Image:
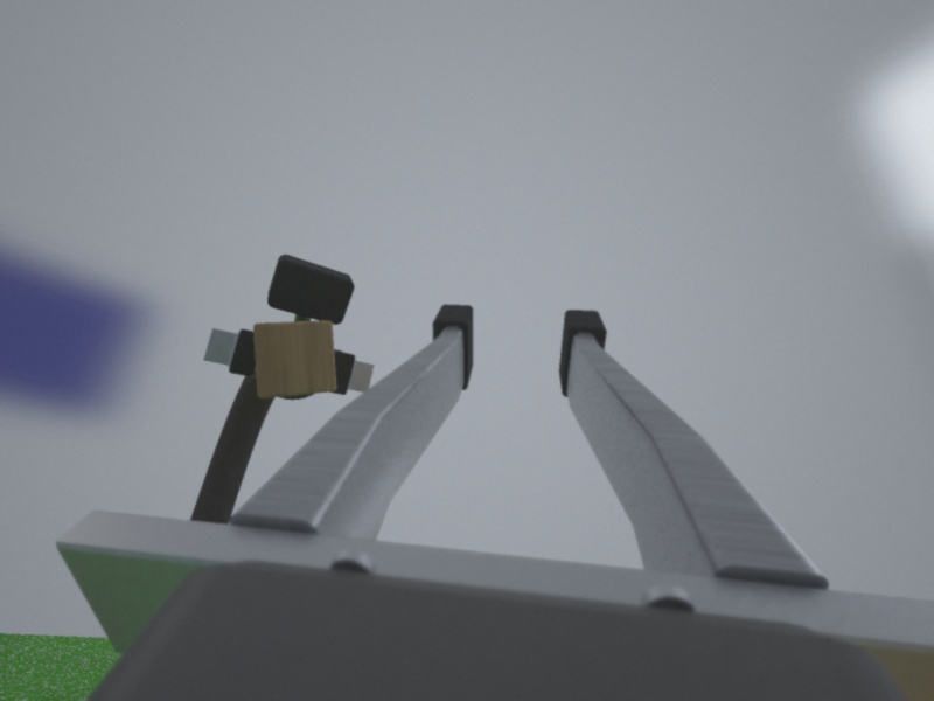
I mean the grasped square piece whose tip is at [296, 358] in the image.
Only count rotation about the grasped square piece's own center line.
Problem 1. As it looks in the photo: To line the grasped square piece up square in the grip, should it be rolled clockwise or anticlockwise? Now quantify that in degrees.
17.2 degrees clockwise

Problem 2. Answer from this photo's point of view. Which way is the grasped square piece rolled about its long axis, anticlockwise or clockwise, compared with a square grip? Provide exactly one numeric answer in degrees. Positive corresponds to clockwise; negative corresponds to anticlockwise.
-17.2

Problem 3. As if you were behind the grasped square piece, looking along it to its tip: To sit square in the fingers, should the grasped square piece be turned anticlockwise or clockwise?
anticlockwise

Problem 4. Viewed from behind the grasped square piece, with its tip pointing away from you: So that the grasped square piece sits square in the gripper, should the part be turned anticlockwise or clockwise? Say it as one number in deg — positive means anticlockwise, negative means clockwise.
17.2
